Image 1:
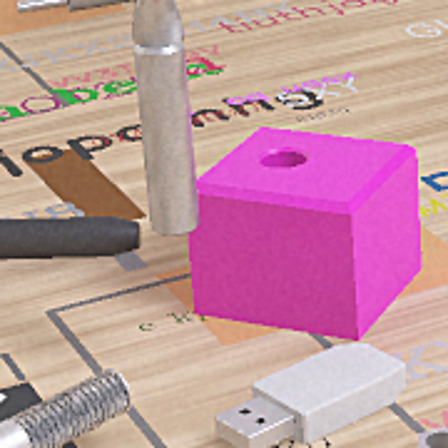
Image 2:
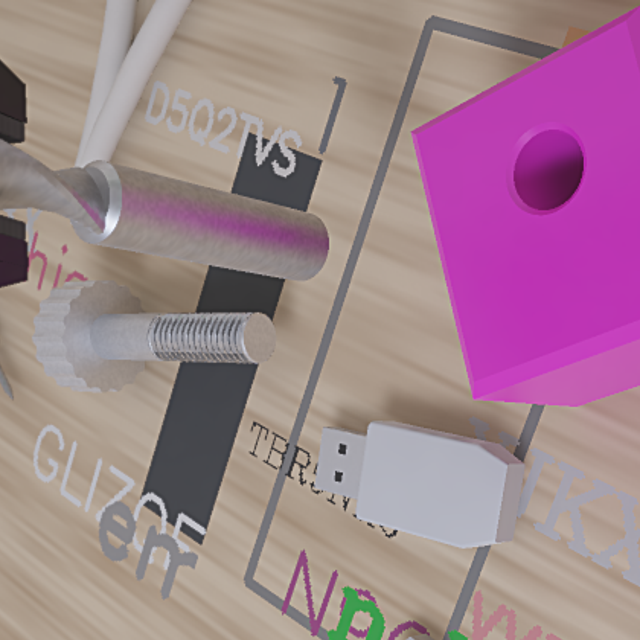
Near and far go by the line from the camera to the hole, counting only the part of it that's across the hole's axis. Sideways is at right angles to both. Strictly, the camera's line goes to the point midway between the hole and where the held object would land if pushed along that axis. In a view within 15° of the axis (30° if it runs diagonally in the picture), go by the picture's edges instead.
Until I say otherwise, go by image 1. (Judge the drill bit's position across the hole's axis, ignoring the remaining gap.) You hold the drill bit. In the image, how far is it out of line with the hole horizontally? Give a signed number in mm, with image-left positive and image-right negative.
+25.6 mm
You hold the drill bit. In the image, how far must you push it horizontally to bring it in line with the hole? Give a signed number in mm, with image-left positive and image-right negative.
-25.6 mm
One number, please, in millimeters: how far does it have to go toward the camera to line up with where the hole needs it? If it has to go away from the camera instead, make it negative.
-35.2 mm
